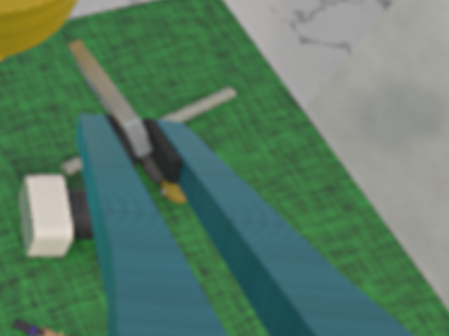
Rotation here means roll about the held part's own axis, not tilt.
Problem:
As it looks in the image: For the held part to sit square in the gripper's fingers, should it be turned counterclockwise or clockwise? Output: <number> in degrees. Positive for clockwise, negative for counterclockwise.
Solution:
30.8

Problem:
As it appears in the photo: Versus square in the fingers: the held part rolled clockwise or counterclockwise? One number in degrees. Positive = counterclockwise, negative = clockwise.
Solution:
30.8
